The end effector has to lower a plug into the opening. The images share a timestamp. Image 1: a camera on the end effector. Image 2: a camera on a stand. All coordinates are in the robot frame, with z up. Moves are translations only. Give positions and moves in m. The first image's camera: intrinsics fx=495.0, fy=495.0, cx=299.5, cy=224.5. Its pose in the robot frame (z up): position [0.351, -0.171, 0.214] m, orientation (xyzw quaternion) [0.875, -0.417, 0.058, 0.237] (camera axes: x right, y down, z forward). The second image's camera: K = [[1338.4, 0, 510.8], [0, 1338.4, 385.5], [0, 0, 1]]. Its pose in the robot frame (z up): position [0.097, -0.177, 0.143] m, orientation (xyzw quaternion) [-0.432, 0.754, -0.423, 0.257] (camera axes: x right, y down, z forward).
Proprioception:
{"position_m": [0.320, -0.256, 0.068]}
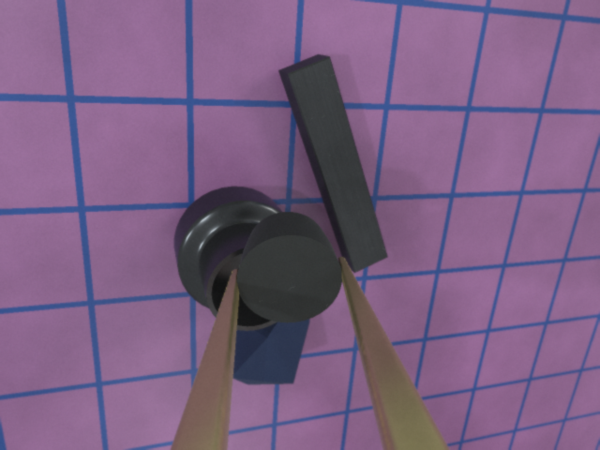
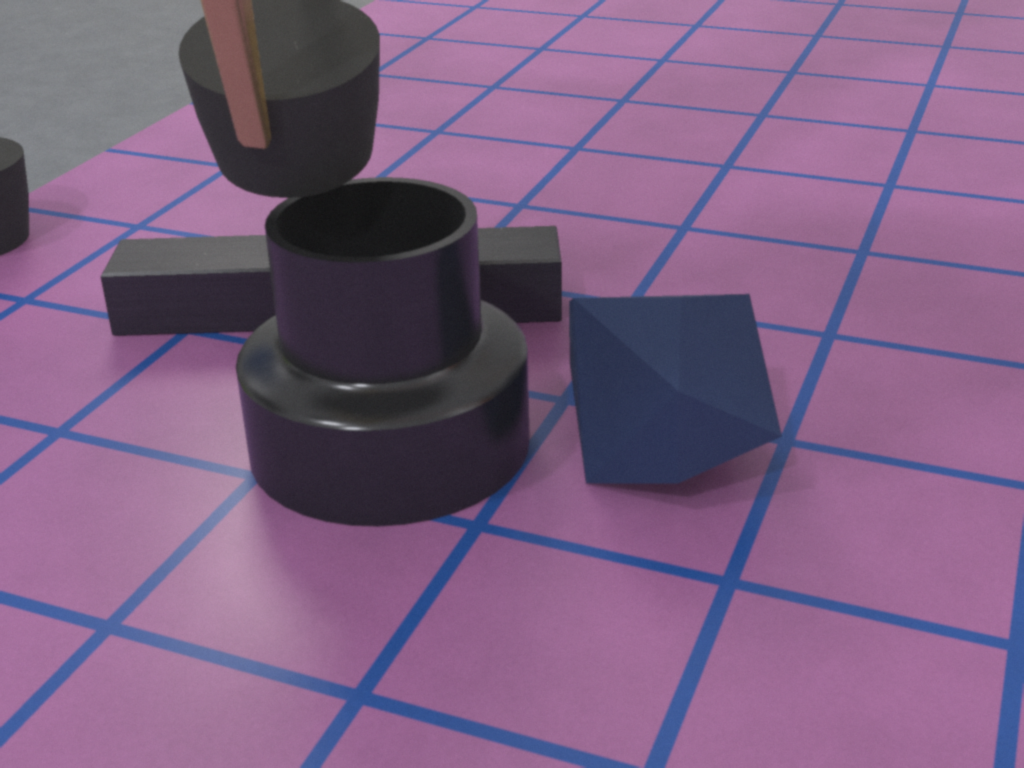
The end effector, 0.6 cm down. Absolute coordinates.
[0.320, -0.256, 0.062]
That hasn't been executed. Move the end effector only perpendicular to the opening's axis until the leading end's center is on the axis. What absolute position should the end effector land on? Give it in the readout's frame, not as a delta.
[0.298, -0.261, 0.068]
